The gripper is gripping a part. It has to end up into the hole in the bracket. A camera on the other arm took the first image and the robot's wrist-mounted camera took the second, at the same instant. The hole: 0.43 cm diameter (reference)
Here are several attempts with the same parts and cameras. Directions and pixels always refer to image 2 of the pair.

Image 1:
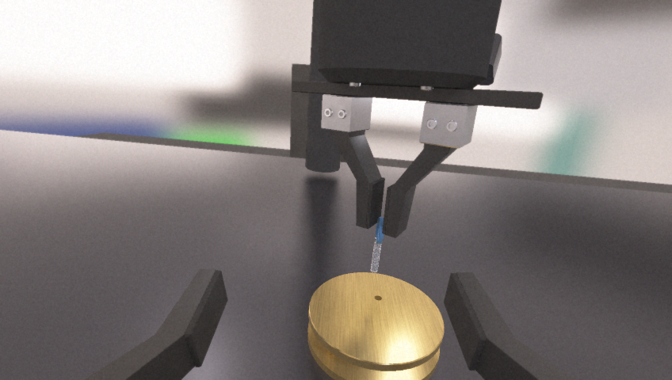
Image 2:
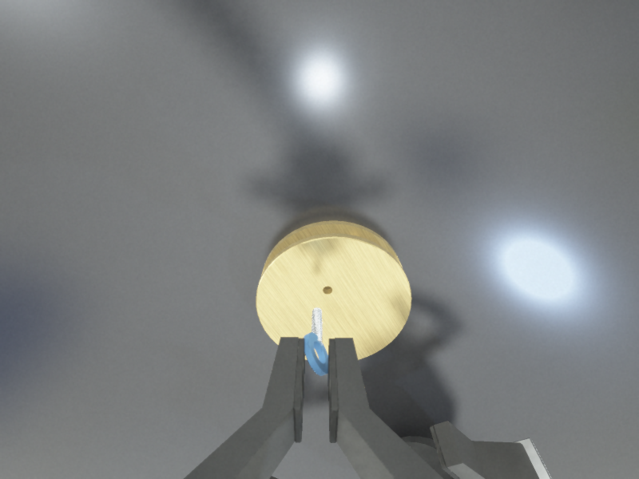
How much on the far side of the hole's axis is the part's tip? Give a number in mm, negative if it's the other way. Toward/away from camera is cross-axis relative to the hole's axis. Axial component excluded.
-0.4
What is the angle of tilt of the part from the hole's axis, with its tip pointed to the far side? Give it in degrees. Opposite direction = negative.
3
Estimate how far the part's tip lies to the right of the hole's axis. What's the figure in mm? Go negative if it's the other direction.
-4.5
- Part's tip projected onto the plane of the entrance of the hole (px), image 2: [317, 289]
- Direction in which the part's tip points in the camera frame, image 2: [0.01, -0.41, 0.91]
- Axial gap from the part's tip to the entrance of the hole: 15.4 mm

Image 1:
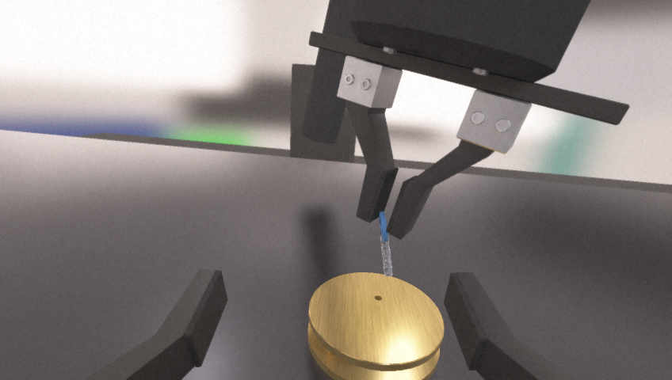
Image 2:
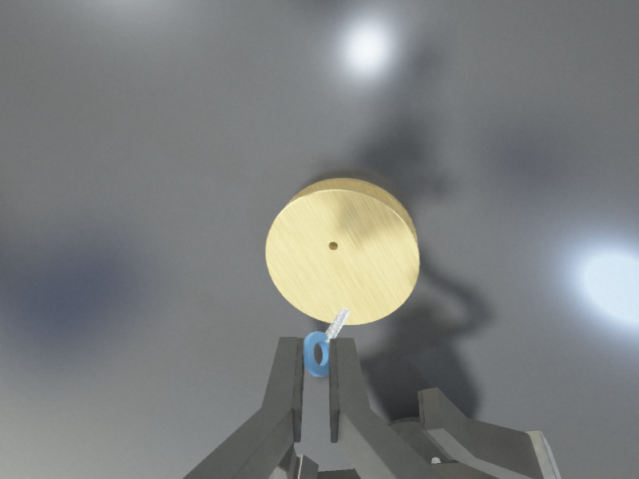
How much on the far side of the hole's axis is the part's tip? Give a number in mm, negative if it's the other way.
12.5
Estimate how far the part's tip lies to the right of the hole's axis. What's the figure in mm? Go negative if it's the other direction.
12.1
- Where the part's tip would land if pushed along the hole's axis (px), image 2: [352, 276]
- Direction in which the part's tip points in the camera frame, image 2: [0.43, -0.42, 0.79]
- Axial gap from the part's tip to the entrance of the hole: 26.1 mm

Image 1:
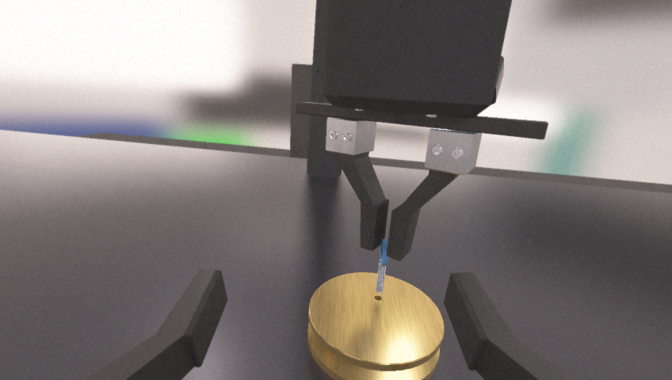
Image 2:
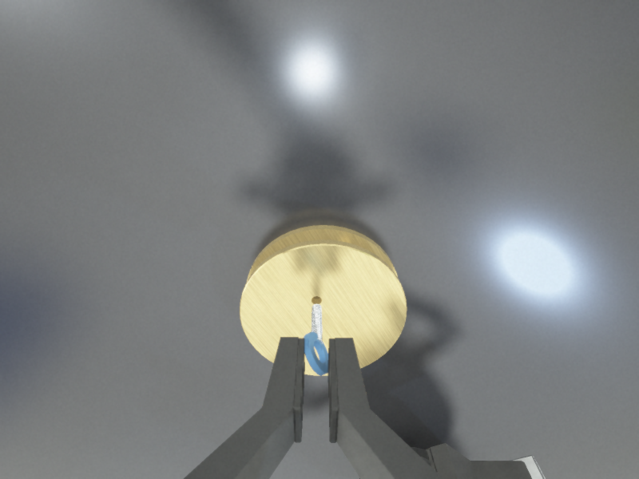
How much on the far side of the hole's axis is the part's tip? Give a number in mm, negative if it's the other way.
0.0
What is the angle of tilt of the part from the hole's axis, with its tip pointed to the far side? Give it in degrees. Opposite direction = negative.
0
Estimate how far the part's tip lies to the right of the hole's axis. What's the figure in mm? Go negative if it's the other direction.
0.1
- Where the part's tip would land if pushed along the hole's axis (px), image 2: [316, 300]
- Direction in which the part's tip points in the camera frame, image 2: [0.00, -0.48, 0.88]
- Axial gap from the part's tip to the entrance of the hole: 4.6 mm

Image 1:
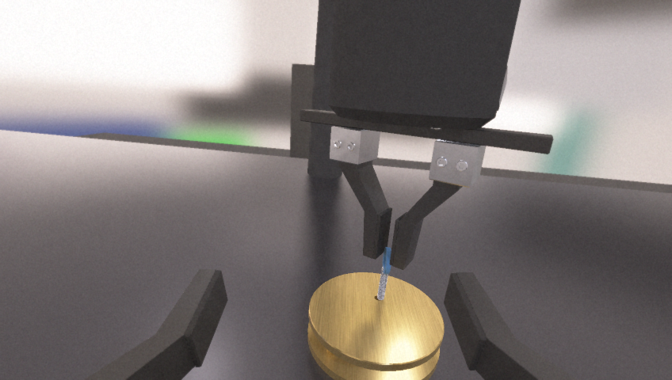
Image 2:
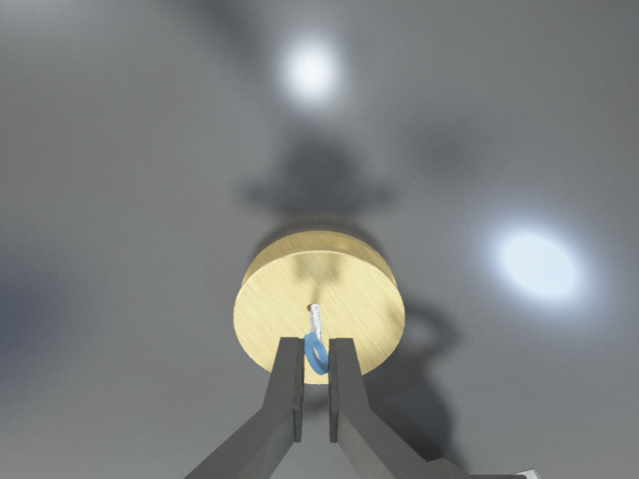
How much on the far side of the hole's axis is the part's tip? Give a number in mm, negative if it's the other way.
-0.4
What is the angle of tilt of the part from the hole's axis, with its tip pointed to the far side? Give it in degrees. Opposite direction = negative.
0
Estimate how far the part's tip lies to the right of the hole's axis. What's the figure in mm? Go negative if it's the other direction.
1.2
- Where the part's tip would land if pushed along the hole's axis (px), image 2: [315, 307]
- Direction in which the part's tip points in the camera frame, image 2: [-0.02, -0.48, 0.88]
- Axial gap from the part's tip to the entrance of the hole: 0.2 mm

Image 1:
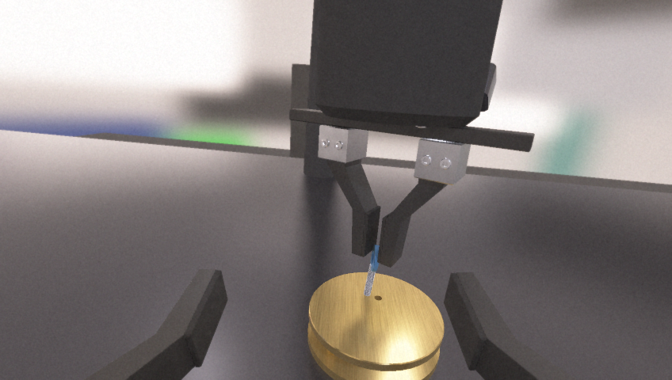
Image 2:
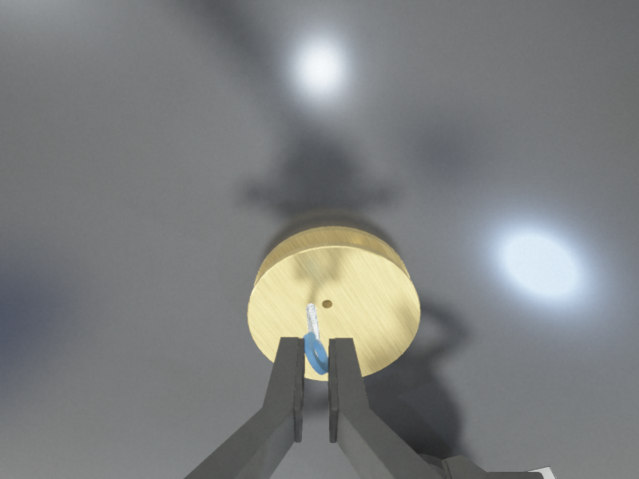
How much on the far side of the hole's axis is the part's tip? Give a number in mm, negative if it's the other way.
1.3
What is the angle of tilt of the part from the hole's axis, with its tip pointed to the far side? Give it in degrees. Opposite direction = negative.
0
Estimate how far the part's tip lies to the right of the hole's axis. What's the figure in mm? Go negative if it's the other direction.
-6.4
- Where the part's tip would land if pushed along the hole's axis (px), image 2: [310, 306]
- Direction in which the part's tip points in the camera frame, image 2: [-0.09, -0.48, 0.87]
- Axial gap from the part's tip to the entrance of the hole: 0.3 mm
